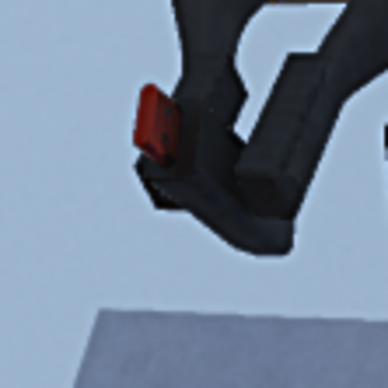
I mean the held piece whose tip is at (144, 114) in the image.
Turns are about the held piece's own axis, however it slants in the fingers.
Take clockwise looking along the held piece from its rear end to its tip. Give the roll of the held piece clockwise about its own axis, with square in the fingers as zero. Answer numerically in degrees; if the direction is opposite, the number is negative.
6
